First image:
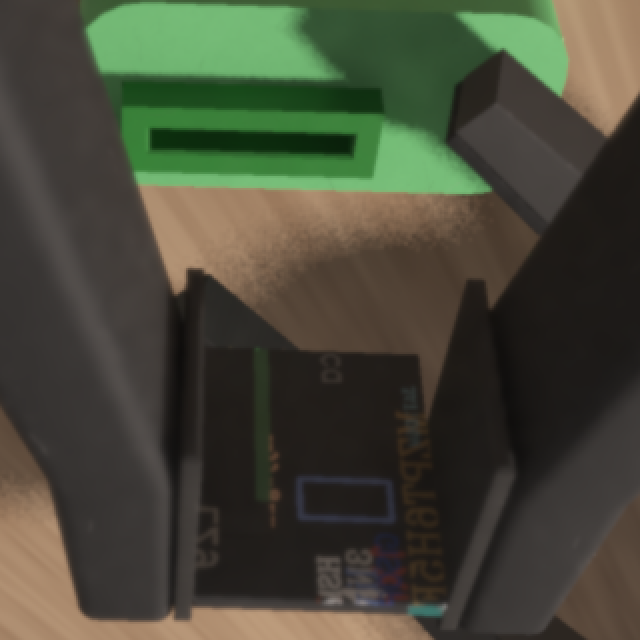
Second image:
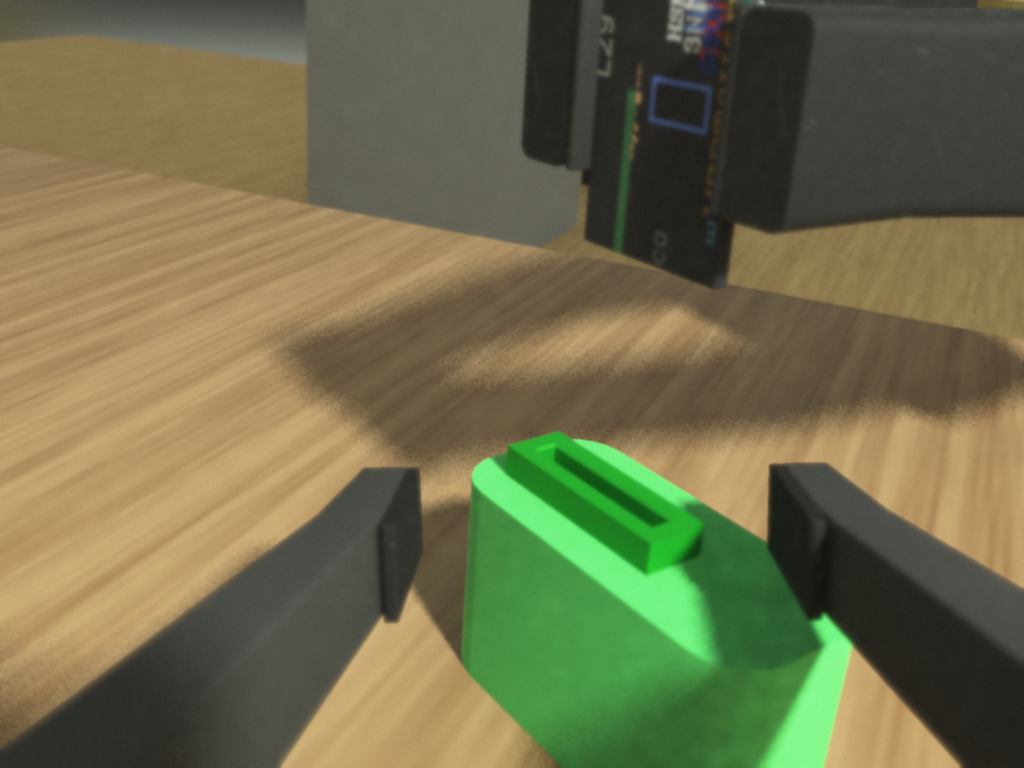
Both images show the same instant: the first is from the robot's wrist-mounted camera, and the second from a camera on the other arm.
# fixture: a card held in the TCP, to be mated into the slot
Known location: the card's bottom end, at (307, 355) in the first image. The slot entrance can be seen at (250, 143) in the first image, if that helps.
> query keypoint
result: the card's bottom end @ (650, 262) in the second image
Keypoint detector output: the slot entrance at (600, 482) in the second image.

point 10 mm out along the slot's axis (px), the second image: (607, 419)
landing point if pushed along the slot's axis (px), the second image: (621, 500)
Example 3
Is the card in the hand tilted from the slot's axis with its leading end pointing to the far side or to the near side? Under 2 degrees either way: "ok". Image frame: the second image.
ok
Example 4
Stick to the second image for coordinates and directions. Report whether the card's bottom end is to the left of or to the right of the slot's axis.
right
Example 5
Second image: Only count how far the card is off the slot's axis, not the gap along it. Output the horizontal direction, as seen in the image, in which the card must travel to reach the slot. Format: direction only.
left
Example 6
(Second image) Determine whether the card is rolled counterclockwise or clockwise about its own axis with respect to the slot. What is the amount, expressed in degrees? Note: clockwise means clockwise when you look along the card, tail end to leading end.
0 degrees
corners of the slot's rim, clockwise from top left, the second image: (538, 449), (555, 444), (670, 519), (652, 525)
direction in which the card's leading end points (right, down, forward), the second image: [-0.05, 0.92, 0.39]
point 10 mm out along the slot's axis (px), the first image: (252, 198)
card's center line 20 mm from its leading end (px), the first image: (314, 504)
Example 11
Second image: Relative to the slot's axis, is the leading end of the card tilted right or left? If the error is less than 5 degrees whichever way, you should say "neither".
neither
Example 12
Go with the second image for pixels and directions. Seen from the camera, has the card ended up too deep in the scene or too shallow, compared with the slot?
Too shallow
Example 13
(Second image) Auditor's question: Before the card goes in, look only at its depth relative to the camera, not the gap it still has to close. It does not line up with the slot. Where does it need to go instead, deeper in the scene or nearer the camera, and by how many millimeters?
Deeper in the scene, 4.4 mm
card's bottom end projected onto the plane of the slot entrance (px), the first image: (293, 149)
